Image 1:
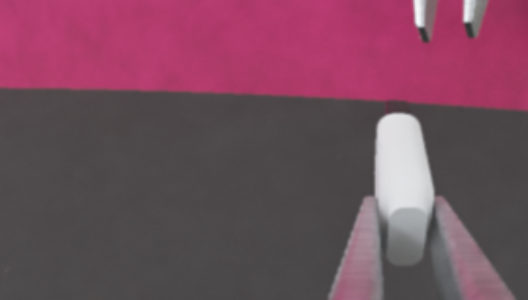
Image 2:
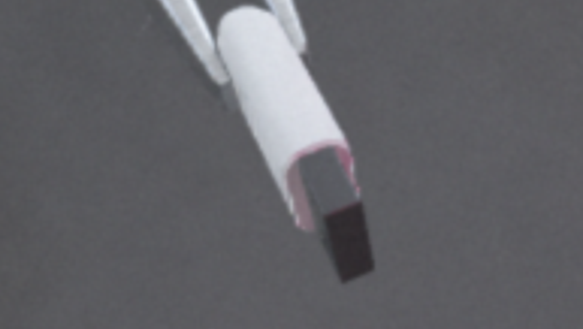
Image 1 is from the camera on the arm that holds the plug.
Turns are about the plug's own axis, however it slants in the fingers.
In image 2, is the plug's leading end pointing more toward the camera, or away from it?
Toward

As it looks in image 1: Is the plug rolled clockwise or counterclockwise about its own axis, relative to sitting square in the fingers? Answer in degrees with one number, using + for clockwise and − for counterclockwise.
2

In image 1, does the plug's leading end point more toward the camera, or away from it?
Away

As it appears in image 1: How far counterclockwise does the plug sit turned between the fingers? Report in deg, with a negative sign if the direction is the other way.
-2
